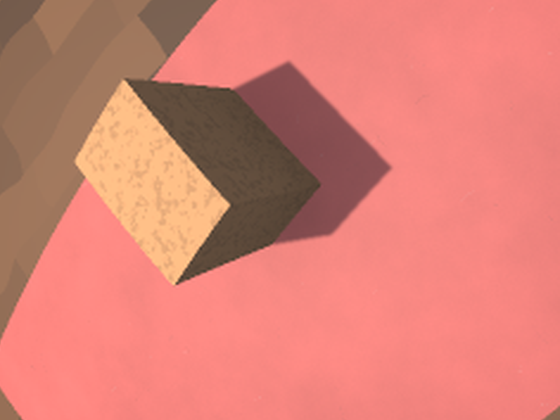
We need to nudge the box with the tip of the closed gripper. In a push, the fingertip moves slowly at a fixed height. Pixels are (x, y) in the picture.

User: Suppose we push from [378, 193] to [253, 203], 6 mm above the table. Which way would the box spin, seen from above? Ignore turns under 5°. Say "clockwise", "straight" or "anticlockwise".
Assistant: clockwise
